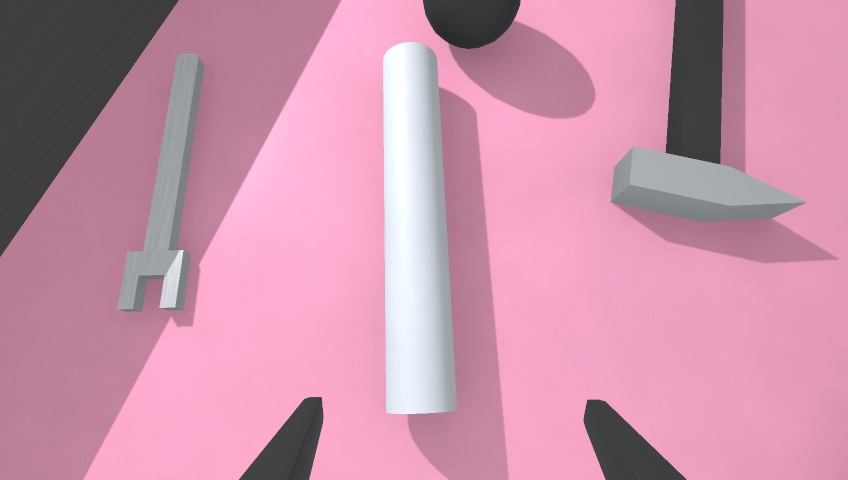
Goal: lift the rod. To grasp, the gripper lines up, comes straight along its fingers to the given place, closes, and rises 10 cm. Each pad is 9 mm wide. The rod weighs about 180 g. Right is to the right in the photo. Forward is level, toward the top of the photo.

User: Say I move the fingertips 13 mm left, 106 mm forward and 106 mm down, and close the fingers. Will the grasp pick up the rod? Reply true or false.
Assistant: true

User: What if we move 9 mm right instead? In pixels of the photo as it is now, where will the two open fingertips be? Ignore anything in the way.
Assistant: [355, 407] and [617, 409]
